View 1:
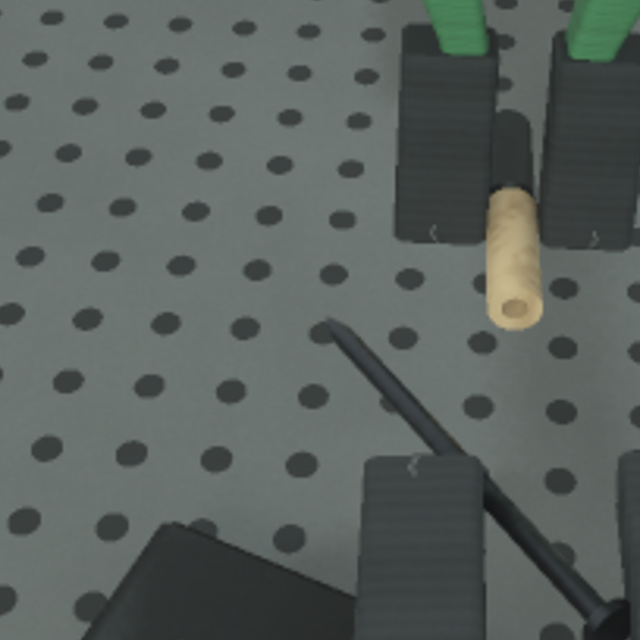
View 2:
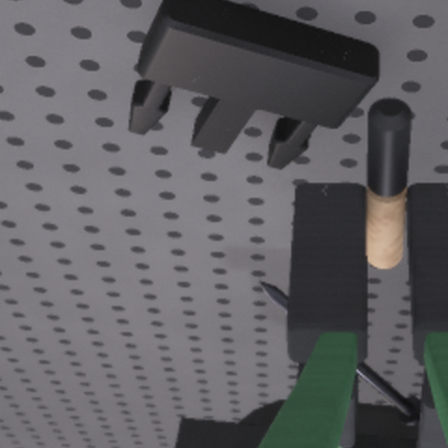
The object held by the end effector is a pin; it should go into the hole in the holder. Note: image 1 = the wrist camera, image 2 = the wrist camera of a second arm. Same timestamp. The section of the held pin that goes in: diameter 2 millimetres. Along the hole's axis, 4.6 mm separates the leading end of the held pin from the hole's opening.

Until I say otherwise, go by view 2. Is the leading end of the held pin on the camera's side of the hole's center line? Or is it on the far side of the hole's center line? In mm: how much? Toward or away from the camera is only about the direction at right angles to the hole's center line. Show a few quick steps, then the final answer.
View 2: tip at [259, 281], hole at [383, 251]
View 1: tip at [325, 317], hole at [515, 309]
Let g be the gap along the axis, d the offset away from view 2's camera, and s the offset to the right in view 2
s ≈ -17.8 mm
In view 2 it looks 5.1 mm out along the axis: 0.53 g - 0.84 d - 0.1 s = 5.1
In view 1 it looks 0.1 mm out along the axis: 0.66 g + 0.74 d + 0.12 s = 0.1
Solving: g = 4.6 mm, d = -1.1 mm
=> camera's side, 1.1 mm
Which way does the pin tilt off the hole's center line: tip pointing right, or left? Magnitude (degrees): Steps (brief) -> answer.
Tip at [259, 281]
30 mm back along its center line: [371, 376]
If it were straight, that would be at [271, 378]
The difference has a component of 100.1 px right
At about 6.19 px/mm, that's 100.1 / 6.19 = 16.2 mm
Its rear end leans asin(16.2 / 30) = 33° that way, so its tip points left
=> left, 33°
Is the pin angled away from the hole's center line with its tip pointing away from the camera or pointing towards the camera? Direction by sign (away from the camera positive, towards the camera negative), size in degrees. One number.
+7
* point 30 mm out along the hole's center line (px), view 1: [526, 558]
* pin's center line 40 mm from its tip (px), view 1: [589, 604]
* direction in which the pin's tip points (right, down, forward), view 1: [-0.54, -0.45, 0.71]
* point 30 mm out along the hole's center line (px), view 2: [379, 353]
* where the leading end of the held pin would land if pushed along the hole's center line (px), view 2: [257, 264]
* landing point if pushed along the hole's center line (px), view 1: [329, 285]
